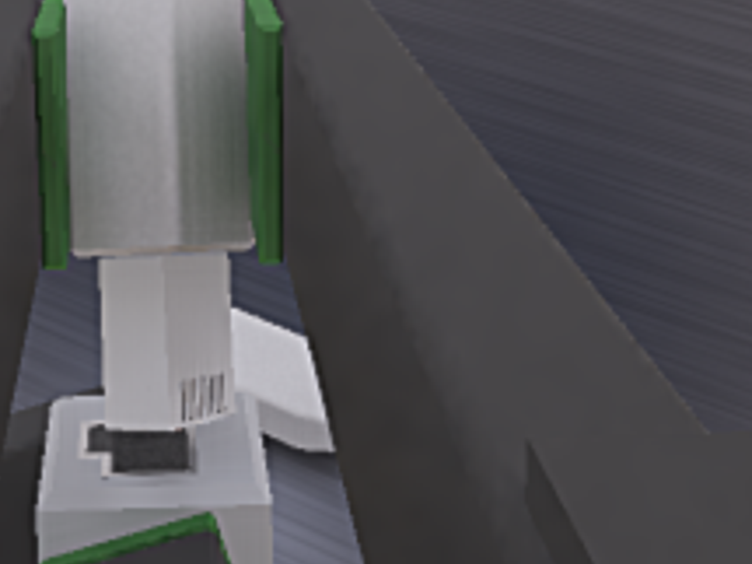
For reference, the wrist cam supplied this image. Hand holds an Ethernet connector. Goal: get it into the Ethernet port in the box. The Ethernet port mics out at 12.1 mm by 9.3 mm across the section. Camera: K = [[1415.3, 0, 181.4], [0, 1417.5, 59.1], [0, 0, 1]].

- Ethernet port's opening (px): (149, 438)
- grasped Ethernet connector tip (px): (172, 422)
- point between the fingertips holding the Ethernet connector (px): (159, 101)
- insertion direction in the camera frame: [0.02, 0.97, 0.23]
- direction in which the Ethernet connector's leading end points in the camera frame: [0.04, 0.99, -0.13]
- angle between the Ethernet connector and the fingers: 111°
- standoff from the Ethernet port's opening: 3.1 mm
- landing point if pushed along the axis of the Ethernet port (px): (173, 454)
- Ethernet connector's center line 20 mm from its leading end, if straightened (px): (167, 210)

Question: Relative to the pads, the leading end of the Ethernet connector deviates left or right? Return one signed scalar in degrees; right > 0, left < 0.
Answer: 1

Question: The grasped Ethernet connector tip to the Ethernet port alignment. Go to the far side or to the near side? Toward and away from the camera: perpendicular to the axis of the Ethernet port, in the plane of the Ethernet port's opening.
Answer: far side

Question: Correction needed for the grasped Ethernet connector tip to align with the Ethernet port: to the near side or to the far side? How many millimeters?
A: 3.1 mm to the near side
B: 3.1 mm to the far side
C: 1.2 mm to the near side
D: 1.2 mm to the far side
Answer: B

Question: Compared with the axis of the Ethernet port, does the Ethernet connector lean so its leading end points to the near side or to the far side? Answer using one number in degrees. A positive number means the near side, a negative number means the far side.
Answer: 21

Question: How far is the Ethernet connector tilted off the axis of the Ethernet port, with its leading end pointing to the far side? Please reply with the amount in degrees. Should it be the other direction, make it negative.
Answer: -21

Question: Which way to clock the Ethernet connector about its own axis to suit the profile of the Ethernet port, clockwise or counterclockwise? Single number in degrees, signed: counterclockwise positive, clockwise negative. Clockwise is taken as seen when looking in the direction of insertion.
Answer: 31

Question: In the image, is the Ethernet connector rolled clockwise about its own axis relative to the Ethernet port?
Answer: yes

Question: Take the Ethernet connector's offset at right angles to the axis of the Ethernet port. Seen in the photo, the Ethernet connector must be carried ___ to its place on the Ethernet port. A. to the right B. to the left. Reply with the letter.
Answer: B
